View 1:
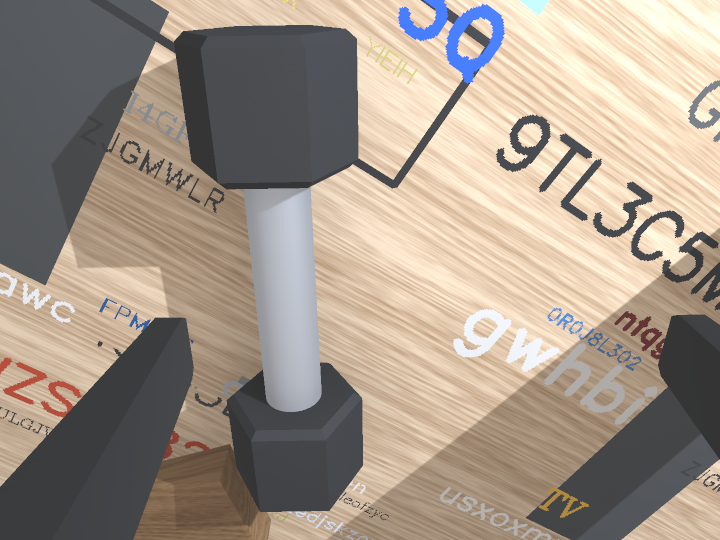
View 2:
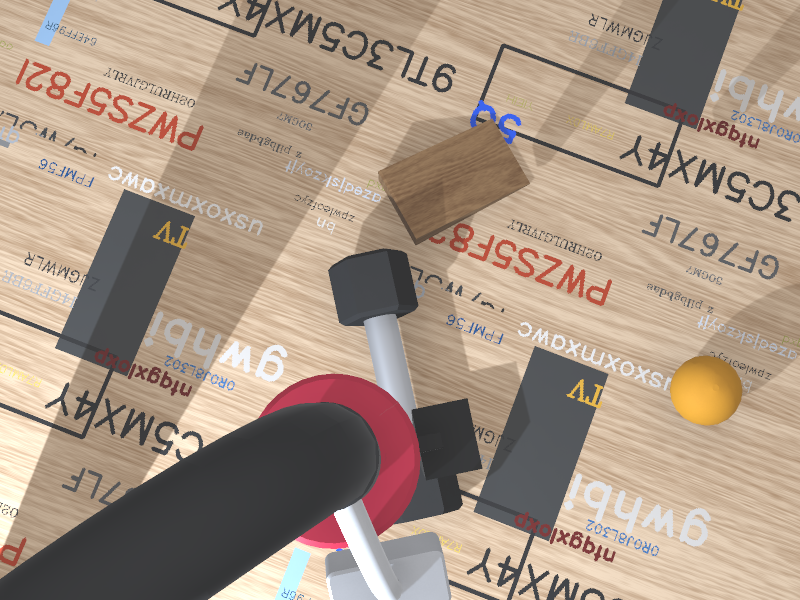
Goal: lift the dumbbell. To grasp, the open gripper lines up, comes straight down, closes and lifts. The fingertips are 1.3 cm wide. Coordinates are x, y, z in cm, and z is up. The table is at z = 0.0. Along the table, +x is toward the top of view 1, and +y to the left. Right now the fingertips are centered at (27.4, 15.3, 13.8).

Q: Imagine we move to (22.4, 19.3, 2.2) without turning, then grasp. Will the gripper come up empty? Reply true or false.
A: false

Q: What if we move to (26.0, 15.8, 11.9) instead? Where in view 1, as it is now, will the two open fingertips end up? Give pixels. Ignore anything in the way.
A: (196, 349) and (583, 346)
